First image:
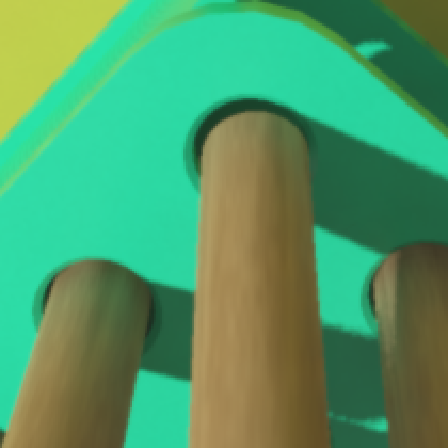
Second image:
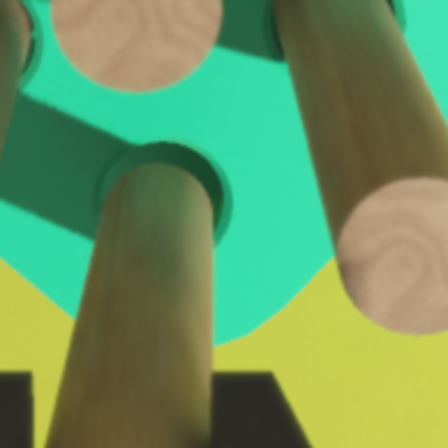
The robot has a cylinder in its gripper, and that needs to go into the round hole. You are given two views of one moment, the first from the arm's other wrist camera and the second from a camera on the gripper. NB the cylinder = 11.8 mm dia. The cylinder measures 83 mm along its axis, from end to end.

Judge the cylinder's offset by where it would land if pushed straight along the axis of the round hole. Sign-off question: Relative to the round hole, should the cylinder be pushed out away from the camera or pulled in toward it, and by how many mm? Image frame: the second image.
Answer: In toward the camera, 0.8 mm
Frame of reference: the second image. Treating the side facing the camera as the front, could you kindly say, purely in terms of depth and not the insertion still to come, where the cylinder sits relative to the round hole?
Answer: Behind it
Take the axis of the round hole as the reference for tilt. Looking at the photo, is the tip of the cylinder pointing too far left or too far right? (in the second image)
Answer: It's pointing too far right.
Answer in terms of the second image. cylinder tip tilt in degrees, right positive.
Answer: 2
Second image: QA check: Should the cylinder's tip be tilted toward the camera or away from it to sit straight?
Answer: The tip should be tilted 8° toward the camera.
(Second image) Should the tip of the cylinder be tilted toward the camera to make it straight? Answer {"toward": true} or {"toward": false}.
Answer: {"toward": true}
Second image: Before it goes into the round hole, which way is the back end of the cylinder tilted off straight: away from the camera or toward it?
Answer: The back end is tilted 8° toward the camera.
